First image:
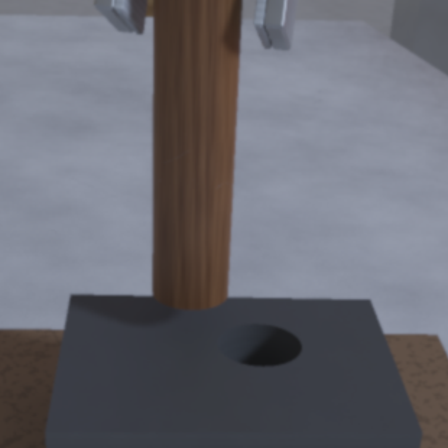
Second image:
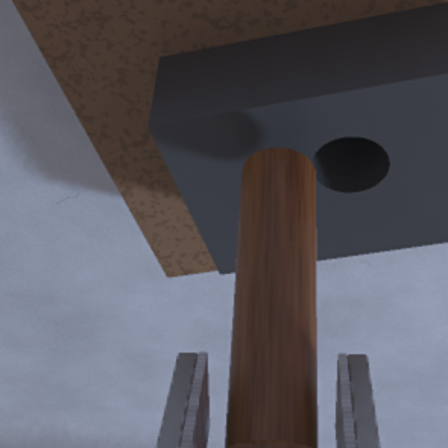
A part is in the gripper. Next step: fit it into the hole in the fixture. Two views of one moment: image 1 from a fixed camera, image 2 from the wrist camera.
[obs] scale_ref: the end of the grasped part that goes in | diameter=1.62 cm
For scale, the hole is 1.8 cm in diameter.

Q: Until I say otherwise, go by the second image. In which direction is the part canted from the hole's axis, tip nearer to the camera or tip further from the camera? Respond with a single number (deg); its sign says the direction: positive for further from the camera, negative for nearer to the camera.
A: 0
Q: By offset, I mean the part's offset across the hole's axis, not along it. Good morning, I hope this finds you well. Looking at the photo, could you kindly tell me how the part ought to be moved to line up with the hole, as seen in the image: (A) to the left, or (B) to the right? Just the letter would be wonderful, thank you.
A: B
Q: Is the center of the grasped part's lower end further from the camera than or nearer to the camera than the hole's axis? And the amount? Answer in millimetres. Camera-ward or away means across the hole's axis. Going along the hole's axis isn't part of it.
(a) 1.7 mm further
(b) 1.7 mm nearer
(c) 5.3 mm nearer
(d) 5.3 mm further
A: c
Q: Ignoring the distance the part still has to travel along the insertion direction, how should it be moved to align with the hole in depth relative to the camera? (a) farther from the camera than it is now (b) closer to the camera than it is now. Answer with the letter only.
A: a
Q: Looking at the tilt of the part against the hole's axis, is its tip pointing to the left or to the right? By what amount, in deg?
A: 0°
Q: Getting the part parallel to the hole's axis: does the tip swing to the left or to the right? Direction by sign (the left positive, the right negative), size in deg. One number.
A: 0
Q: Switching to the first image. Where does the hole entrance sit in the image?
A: [259, 344]
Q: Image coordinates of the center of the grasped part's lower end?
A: [190, 292]
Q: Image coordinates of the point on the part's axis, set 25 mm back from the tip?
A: [193, 180]
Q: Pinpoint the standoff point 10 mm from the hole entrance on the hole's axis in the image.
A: [262, 302]
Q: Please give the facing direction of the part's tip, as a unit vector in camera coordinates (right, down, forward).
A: [-0.08, 0.86, 0.51]
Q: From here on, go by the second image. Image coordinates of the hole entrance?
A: [350, 165]
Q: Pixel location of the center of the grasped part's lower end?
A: [278, 174]
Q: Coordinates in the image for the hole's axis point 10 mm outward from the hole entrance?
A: [351, 197]
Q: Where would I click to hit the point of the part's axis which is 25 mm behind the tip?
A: [276, 261]
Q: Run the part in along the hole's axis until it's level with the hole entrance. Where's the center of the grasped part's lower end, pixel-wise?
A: [279, 149]
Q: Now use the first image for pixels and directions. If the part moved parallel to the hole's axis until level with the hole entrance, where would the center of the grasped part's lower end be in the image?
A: [189, 324]
